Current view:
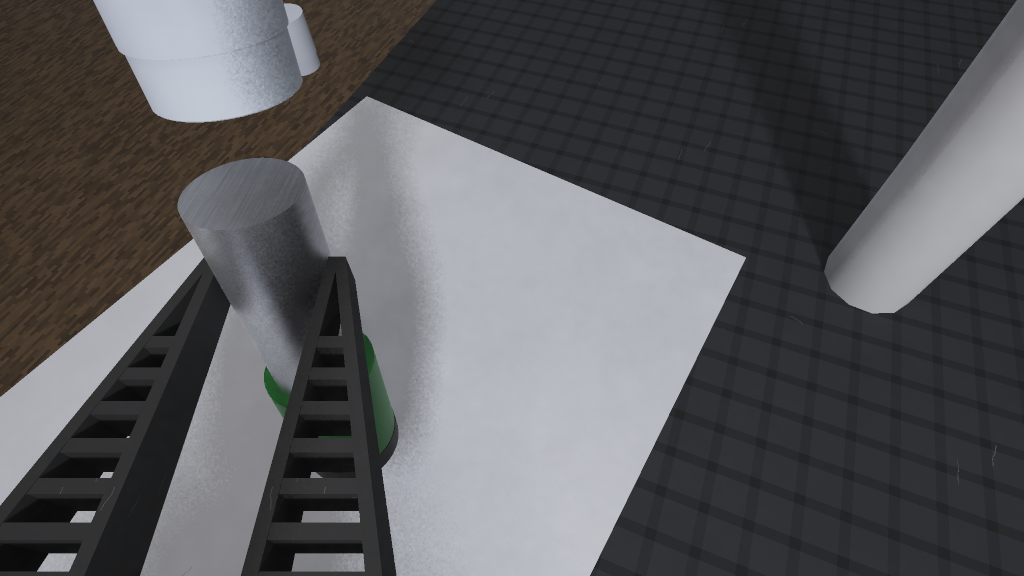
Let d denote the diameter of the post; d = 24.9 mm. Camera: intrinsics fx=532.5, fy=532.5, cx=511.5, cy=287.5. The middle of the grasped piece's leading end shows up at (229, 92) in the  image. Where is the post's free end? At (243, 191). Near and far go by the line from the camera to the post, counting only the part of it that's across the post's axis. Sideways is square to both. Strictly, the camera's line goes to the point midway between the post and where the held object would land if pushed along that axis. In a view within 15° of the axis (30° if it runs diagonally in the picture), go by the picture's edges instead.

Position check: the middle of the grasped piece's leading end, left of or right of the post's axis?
right
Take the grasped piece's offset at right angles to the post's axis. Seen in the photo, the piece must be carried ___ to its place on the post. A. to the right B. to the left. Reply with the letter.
B
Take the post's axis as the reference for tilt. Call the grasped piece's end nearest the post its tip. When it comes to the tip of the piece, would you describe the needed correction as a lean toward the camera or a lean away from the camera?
Away
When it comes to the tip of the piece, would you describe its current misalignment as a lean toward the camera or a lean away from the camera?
Toward
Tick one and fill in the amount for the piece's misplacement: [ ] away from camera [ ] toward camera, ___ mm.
Away from camera, 13.3 mm
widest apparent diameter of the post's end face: 131 px
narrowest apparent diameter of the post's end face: 66 px
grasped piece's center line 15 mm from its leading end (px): (198, 12)
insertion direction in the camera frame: [0.00, 0.69, 0.72]
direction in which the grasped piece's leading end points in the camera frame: [0.03, 0.74, 0.67]
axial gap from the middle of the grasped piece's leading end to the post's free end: 14.4 mm
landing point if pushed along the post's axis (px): (254, 153)
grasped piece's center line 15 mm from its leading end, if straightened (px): (198, 14)
